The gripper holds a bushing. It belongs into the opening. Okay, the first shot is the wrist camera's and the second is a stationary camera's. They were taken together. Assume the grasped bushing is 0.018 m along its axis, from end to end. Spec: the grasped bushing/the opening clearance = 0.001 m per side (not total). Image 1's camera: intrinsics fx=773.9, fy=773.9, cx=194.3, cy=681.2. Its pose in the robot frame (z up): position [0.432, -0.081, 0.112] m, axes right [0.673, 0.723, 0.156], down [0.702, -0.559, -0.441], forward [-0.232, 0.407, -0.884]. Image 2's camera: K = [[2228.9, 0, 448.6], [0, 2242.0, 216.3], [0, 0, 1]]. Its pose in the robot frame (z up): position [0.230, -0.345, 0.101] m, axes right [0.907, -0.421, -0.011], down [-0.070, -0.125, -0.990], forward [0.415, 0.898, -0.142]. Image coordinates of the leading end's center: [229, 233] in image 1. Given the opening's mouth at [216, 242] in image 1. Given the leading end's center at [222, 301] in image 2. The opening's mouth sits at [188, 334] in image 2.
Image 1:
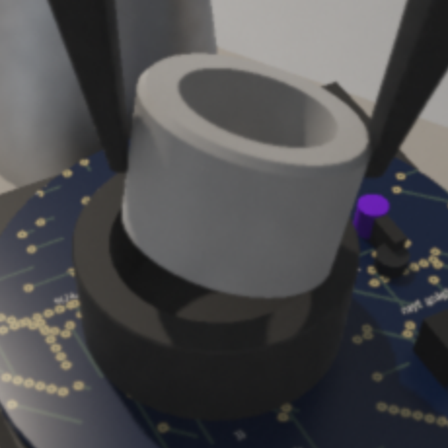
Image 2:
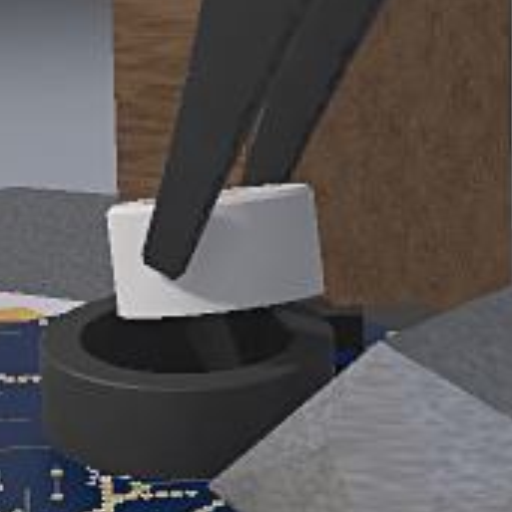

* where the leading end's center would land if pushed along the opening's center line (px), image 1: [227, 265]
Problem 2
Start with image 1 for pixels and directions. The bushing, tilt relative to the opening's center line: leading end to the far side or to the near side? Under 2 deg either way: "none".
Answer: near side
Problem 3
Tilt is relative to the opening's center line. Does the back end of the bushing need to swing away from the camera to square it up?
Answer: No
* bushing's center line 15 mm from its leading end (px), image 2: [212, 215]
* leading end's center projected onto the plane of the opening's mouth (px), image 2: [222, 334]
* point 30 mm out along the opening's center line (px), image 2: [185, 167]
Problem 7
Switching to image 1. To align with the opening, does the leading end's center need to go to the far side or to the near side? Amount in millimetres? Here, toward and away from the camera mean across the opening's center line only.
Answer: far side, 5.6 mm
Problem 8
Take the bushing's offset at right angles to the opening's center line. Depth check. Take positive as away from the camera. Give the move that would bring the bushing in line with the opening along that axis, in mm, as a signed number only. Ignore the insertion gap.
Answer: +5.6
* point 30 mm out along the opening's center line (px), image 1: [224, 48]
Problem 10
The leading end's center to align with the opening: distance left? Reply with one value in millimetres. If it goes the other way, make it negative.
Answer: 2.2
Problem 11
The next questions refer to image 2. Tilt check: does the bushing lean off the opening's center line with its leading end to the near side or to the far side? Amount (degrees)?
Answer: near side, 14 deg
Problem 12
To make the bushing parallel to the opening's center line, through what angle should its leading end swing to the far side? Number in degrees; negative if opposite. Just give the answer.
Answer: 14
